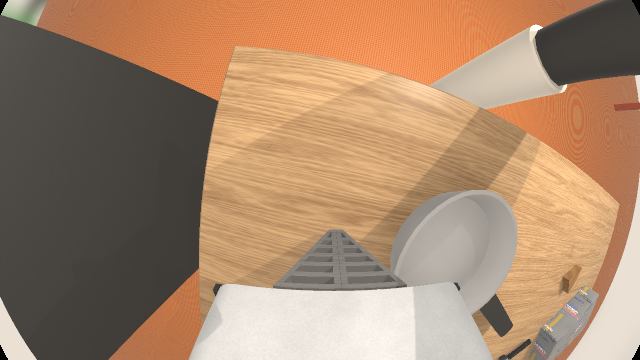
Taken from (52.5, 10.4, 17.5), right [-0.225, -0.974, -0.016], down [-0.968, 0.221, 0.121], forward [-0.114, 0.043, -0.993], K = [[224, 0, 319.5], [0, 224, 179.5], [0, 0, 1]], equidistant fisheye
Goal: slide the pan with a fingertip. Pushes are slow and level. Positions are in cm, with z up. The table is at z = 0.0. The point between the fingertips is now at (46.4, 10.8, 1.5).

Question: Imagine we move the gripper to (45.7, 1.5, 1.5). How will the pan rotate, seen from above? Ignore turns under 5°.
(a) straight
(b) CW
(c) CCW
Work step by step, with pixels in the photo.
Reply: The push goes from (335, 234) to (446, 213).
In the photo, it goes mostly right.
The center of mass is at (456, 261).
The push's line passes above the center of mass.
Pushing right, above the center of mass, turns it clockwise.
Answer: b
